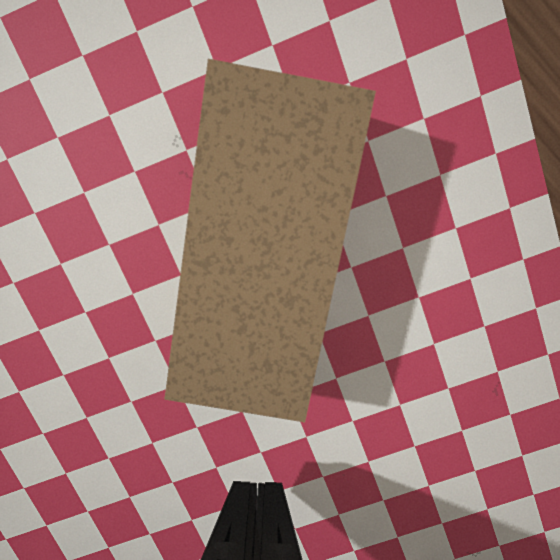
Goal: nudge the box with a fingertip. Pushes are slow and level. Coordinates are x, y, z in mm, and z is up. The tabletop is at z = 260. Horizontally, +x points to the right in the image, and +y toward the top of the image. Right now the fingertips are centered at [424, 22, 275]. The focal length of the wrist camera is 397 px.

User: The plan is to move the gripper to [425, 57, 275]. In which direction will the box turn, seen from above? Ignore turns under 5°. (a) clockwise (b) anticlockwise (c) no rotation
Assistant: c

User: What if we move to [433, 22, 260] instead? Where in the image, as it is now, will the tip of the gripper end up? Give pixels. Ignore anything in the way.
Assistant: [292, 459]

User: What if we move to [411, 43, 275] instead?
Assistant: [203, 422]
